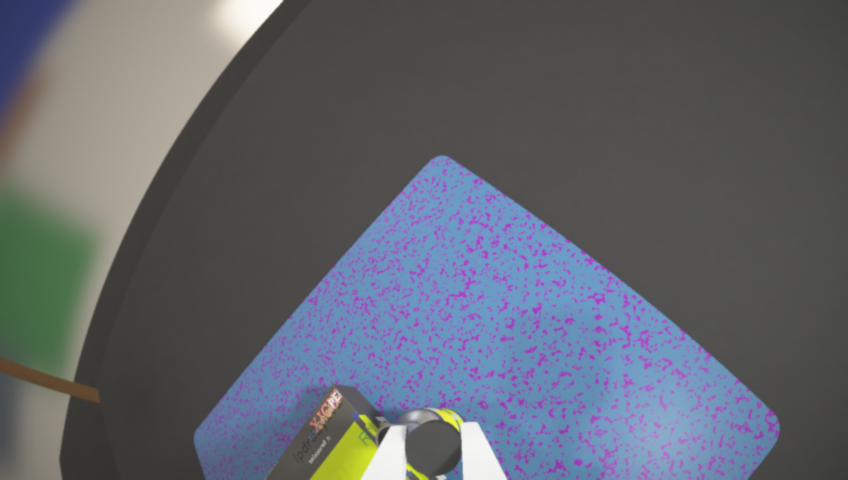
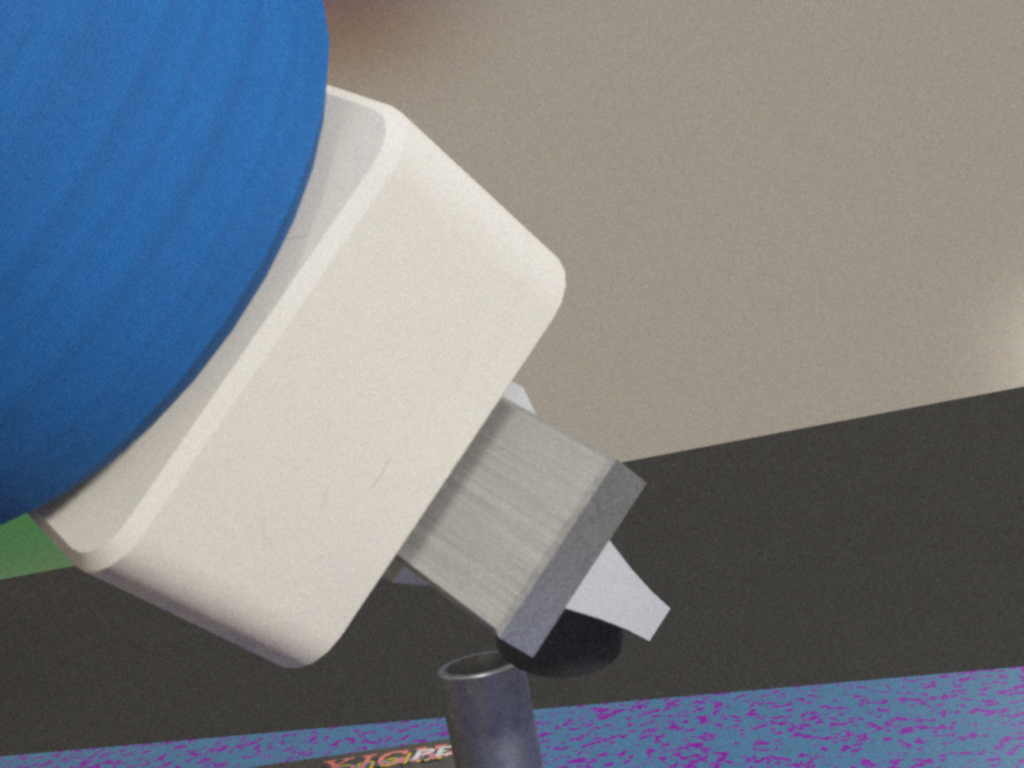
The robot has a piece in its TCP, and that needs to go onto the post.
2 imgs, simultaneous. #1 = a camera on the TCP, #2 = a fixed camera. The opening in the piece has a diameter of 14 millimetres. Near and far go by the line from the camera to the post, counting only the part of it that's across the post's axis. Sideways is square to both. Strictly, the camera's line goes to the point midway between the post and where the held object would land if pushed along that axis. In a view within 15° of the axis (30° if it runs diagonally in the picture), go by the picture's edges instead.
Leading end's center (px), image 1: (436, 443)
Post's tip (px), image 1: (389, 439)
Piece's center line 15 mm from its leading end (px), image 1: (433, 449)
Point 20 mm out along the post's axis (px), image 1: (358, 441)
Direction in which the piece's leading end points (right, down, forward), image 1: [0.12, 0.42, 0.90]
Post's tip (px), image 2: (479, 663)
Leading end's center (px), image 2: (559, 641)
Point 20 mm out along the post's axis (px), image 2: (455, 537)
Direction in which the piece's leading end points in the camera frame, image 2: [0.01, 0.91, 0.40]
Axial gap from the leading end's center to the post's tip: 6.2 mm
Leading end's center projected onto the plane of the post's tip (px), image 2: (567, 684)
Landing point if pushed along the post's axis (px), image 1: (444, 442)
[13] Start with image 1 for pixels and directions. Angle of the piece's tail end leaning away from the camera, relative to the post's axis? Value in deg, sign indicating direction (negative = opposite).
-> -21
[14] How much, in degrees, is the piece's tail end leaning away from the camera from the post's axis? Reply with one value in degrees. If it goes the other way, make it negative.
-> -21
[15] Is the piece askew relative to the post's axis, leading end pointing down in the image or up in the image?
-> Up
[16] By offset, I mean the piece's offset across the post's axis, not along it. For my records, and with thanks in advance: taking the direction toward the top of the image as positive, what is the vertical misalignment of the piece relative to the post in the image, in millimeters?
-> -3.6 mm
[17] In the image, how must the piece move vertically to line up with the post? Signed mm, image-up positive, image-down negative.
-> +3.6 mm
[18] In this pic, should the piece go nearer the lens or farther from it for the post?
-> Farther
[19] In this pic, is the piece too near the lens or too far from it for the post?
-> Too near
